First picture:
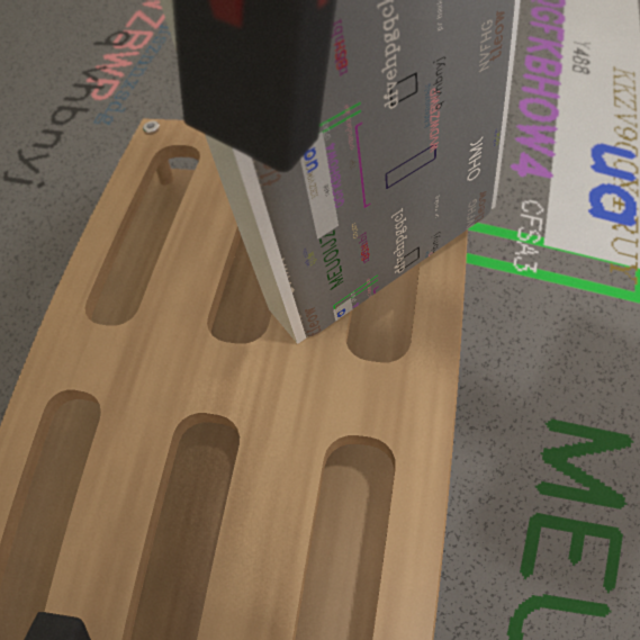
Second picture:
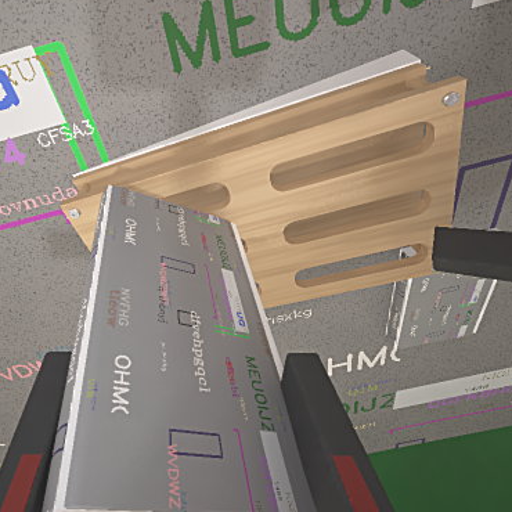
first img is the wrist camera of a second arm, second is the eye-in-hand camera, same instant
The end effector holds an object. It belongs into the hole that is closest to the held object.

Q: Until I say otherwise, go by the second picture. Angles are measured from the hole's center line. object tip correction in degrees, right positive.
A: 4

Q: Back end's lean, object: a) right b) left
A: a

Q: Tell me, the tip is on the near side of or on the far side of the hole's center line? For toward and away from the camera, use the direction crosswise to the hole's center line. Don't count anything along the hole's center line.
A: Near side

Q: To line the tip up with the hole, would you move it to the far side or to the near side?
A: Far side

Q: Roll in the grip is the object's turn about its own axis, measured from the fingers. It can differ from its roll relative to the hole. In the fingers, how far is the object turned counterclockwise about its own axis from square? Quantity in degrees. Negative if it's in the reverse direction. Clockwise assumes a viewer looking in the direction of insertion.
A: -23

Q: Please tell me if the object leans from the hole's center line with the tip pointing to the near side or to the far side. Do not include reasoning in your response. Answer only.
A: Near side

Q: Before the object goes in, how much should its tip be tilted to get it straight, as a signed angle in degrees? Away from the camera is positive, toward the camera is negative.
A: +3°

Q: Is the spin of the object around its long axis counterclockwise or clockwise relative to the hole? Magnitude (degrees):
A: 44 degrees clockwise
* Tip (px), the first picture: (389, 253)
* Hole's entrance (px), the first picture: (391, 250)
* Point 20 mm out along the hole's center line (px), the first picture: (395, 196)
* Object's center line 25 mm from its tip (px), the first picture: (384, 185)
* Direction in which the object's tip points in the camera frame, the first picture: [0.06, 0.50, 0.86]
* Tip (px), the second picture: (169, 214)
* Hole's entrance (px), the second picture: (162, 212)
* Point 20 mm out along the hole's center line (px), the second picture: (160, 241)
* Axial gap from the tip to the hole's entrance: 3.2 mm
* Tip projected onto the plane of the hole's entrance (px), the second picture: (169, 210)
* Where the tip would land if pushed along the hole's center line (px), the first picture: (388, 261)
